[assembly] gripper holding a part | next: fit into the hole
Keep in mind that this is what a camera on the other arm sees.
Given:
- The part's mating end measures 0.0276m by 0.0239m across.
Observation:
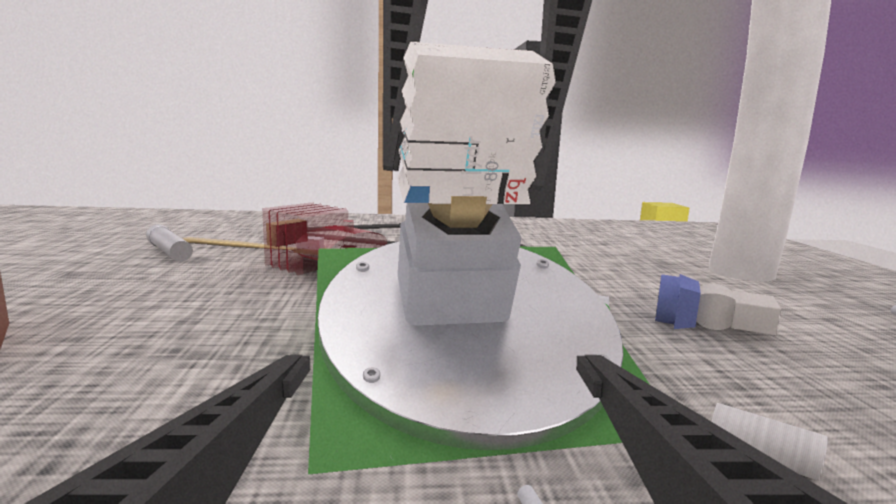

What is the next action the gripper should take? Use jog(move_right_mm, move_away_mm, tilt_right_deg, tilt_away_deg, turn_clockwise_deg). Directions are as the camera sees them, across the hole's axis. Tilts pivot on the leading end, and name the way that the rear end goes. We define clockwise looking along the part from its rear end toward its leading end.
jog(1.1, 0.0, 0, 0, 0)

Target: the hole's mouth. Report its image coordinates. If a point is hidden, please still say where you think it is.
(461, 217)

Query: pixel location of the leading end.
(459, 216)

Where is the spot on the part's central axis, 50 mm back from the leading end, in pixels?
(474, 96)

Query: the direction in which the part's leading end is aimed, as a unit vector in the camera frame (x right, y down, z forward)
[-0.10, 0.85, 0.52]

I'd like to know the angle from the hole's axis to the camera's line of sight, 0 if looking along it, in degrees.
62.6 deg

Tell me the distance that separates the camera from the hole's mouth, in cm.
21.5 cm

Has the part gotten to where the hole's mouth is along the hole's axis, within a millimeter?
yes

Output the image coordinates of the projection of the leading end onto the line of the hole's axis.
(461, 216)

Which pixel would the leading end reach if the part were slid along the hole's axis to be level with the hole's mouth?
(459, 216)

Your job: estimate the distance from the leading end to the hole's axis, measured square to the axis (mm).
1.1 mm
